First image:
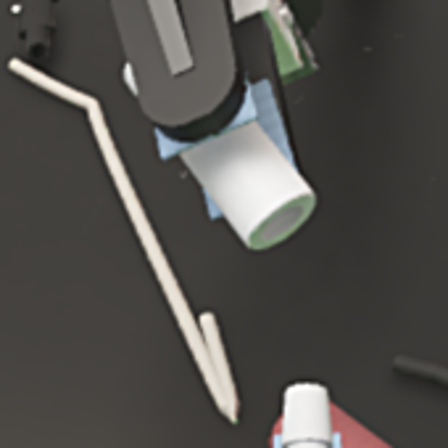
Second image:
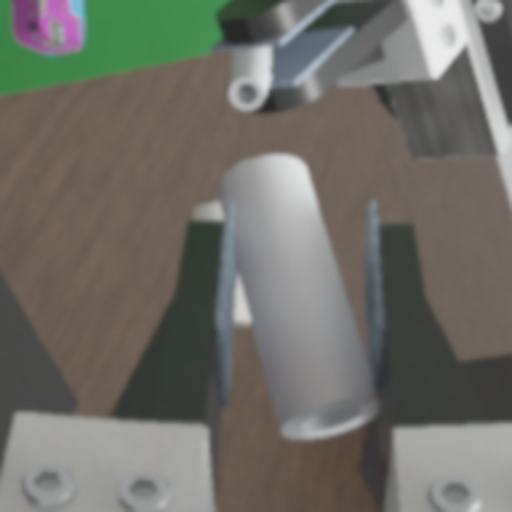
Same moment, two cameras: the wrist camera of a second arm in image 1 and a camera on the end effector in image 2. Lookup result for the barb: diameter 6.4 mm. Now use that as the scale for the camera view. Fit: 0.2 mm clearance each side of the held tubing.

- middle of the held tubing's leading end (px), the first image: (282,222)
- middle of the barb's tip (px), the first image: (306,392)
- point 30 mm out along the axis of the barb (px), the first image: (303,185)
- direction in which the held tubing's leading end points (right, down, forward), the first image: [0.59, 0.68, -0.43]
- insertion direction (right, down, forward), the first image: [0.02, 0.79, -0.61]
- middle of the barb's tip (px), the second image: (246,93)
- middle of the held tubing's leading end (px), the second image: (260,179)
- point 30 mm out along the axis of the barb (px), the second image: (236,188)
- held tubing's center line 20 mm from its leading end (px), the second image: (303,325)
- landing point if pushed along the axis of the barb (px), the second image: (265,107)
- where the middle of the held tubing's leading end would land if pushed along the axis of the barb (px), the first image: (283,387)

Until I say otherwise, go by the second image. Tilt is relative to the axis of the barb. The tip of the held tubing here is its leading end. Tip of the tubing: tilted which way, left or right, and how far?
17.0° to the left

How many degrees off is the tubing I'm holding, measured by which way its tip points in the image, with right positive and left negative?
-17.0°

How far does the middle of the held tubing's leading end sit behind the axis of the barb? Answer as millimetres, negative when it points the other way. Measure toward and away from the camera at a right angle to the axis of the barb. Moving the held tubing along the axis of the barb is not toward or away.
2

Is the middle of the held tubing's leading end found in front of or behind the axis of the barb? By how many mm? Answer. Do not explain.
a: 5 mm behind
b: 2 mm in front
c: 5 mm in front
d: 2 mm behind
d

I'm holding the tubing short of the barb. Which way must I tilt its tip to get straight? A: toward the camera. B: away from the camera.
B

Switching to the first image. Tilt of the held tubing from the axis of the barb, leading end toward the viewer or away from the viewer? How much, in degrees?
away, 4.7 degrees
